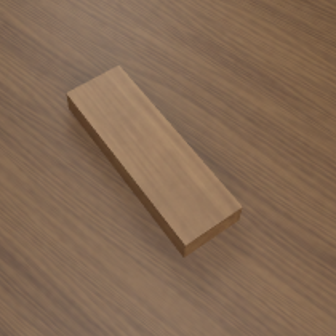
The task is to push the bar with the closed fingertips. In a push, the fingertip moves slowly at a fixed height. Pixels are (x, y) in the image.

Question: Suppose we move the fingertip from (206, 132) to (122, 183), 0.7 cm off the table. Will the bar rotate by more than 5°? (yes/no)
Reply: yes

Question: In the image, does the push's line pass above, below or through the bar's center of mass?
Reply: Below it

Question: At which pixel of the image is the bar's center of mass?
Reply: (148, 154)
